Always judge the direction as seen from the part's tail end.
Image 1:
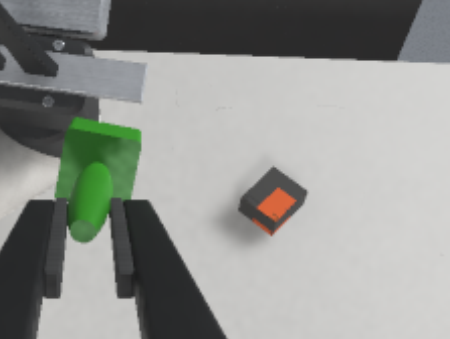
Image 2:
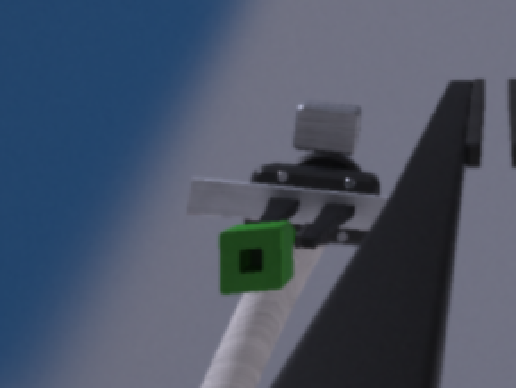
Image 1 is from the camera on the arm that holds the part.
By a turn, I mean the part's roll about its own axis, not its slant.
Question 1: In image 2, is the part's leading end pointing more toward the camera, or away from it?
Toward
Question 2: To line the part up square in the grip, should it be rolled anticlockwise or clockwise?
Anticlockwise
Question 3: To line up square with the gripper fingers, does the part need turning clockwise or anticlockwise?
Anticlockwise
